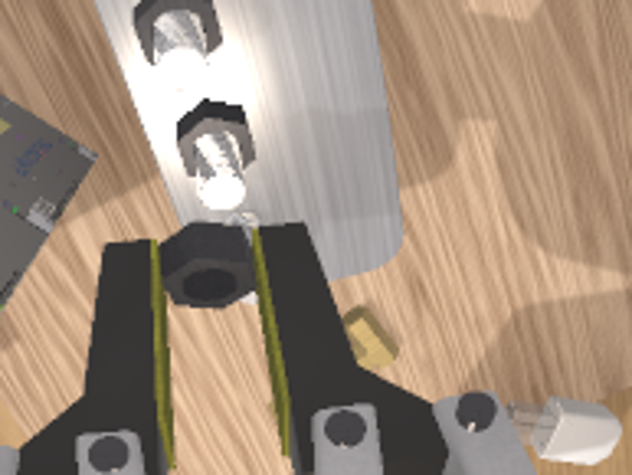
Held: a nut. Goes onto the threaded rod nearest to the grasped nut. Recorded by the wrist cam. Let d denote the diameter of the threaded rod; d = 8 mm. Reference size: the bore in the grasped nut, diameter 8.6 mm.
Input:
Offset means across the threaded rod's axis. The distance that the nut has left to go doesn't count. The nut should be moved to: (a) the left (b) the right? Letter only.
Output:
b

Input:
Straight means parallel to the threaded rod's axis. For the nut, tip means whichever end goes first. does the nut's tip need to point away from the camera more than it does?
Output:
yes
